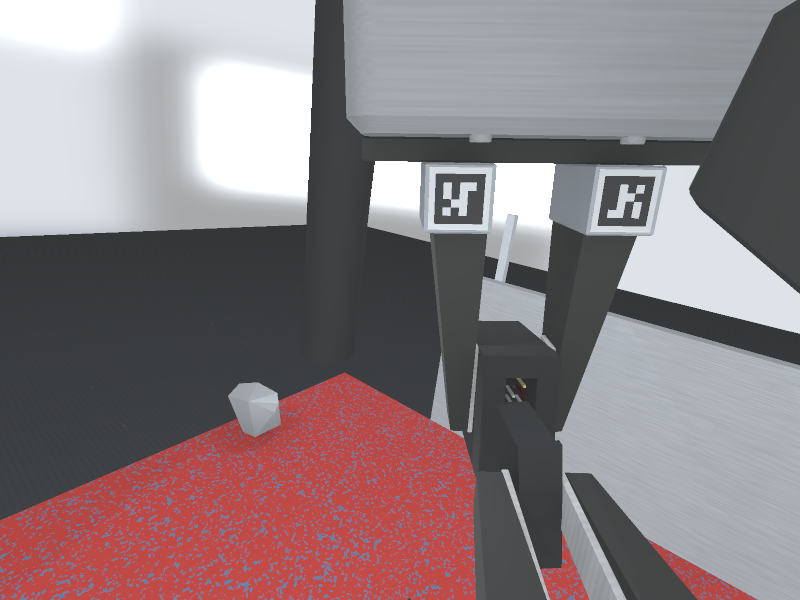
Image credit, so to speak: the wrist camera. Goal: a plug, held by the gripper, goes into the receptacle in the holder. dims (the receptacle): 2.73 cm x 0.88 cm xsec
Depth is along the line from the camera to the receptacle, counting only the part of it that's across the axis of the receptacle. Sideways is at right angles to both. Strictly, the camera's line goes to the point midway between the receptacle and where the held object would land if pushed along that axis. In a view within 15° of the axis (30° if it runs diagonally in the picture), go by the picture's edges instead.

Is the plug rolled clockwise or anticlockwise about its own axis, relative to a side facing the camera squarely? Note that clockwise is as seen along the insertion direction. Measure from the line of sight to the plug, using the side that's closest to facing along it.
clockwise
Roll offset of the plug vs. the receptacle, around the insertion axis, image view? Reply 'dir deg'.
ccw 4
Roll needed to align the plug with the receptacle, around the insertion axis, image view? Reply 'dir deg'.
cw 4
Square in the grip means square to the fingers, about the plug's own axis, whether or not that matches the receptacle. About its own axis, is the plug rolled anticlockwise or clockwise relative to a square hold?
anticlockwise
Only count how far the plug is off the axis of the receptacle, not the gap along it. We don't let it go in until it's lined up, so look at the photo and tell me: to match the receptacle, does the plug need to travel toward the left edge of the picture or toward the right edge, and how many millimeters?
Toward the right edge, 5.1 mm
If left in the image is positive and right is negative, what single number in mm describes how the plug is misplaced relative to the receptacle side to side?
+5.1 mm
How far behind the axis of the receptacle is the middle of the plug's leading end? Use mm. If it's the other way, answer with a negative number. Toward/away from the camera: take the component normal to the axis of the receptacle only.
0.0
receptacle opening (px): (518, 423)
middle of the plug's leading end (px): (511, 449)
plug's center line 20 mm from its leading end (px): (535, 499)
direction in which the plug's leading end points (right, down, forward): [0.00, -0.16, 0.99]
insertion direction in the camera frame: [0.00, -0.16, 0.99]
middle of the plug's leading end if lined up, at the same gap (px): (528, 440)
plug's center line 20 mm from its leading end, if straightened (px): (535, 499)
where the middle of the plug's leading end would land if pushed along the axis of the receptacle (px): (502, 431)
